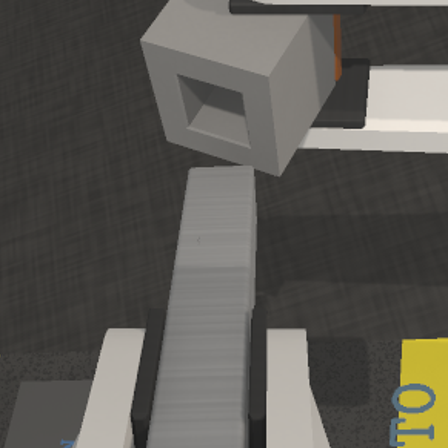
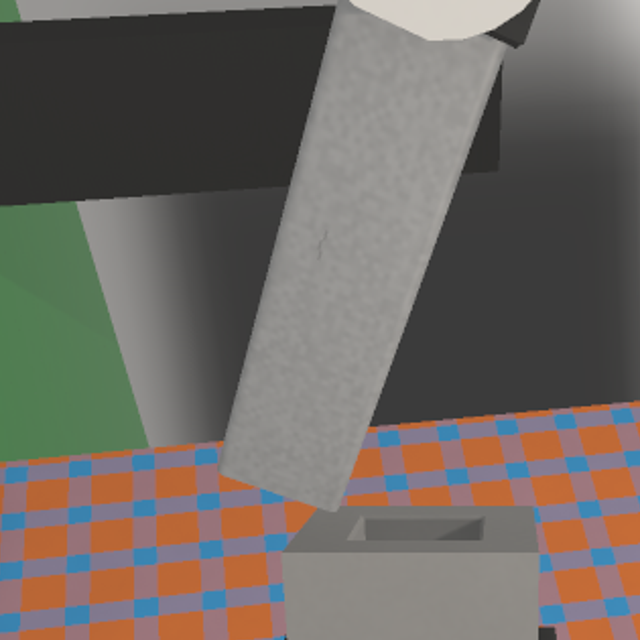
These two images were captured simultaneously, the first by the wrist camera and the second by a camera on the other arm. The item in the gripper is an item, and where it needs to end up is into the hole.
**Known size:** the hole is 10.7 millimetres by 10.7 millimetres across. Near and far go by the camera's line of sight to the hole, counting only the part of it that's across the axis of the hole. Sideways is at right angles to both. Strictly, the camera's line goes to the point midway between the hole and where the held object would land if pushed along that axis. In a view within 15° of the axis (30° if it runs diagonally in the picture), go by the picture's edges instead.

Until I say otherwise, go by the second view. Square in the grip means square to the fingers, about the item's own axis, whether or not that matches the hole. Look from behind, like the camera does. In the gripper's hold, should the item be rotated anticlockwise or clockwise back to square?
It should be rotated clockwise by 3 degrees.
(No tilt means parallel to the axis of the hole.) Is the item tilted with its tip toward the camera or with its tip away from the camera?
It's tilted 30° with its tip away from the camera.
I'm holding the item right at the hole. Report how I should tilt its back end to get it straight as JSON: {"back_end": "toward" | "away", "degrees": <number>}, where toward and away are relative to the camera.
{"back_end": "away", "degrees": 30}
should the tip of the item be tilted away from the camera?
no
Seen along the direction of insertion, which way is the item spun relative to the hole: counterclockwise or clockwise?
It's spun counterclockwise.
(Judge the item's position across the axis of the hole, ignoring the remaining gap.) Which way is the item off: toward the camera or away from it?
Toward the camera, 2.3 mm.
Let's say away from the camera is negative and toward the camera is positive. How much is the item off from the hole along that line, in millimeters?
+2.3 mm
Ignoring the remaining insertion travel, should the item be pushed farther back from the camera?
Yes.
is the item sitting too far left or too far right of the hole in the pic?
too far left
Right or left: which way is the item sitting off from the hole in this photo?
left
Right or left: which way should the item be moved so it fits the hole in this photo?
right
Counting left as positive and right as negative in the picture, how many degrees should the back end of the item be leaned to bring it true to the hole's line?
18°
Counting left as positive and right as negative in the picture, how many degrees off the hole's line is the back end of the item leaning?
-18°
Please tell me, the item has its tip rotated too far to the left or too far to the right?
Too far to the left.
